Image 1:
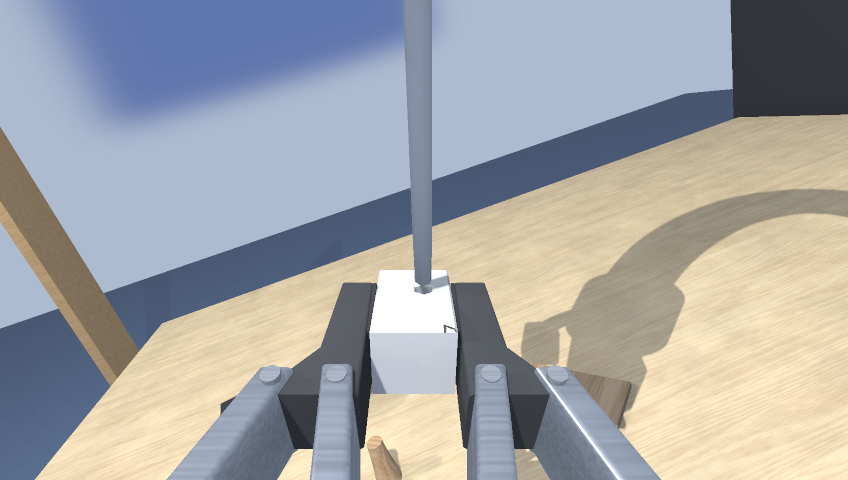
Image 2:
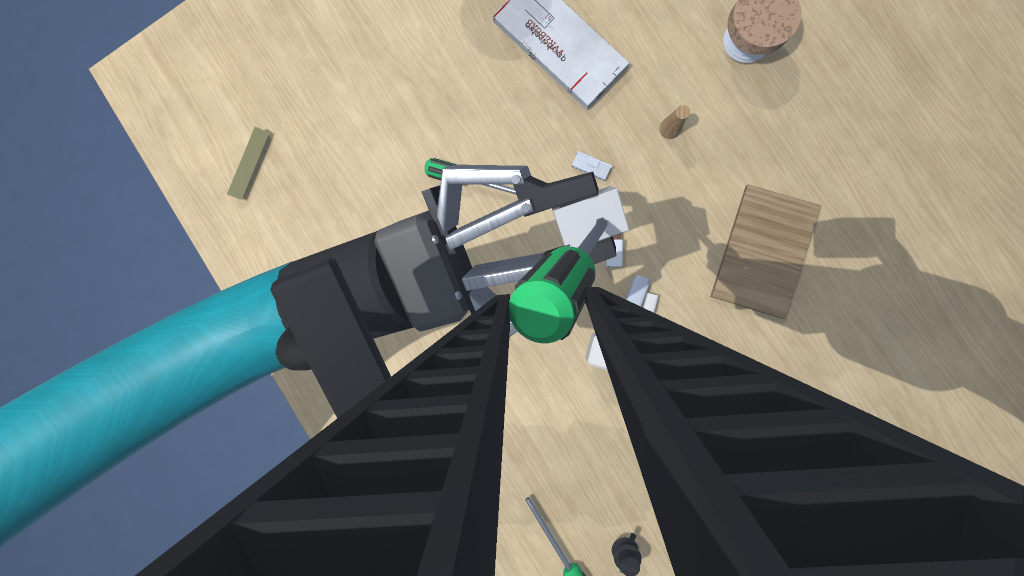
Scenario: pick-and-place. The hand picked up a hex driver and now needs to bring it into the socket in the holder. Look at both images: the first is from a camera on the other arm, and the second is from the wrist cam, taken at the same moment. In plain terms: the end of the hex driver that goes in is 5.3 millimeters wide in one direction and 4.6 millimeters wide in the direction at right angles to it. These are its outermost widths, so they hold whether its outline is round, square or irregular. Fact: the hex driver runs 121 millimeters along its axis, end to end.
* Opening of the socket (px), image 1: [423, 288]
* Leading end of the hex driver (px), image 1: [423, 280]
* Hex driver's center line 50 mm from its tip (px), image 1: [419, 120]
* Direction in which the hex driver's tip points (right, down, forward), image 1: [0.03, 0.76, 0.65]
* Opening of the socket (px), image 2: [601, 223]
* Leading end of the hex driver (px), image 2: [602, 224]
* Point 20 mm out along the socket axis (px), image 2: [608, 229]
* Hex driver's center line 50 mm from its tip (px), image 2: [585, 249]
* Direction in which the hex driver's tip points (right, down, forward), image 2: [0.32, -0.33, 0.89]
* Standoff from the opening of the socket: 2.7 mm
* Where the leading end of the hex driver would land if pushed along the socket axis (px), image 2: [601, 223]
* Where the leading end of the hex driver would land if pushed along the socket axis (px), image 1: [423, 288]
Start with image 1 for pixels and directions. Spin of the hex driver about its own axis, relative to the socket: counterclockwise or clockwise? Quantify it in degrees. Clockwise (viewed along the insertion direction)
Clockwise, 14°
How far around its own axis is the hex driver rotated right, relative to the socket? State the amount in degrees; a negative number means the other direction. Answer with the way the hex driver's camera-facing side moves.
-14
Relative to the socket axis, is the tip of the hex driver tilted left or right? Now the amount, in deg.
Right, 1°
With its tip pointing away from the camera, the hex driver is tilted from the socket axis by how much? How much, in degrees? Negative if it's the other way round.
17
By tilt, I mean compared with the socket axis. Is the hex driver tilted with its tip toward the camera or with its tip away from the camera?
It's tilted 17° with its tip away from the camera.
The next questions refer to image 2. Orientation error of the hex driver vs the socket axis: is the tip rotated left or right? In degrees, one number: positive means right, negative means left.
17
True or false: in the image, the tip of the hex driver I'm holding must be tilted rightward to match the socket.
False
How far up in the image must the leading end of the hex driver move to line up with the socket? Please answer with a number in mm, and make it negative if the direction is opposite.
-0.1
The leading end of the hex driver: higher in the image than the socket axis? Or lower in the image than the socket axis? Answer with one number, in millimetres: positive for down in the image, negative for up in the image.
-0.1
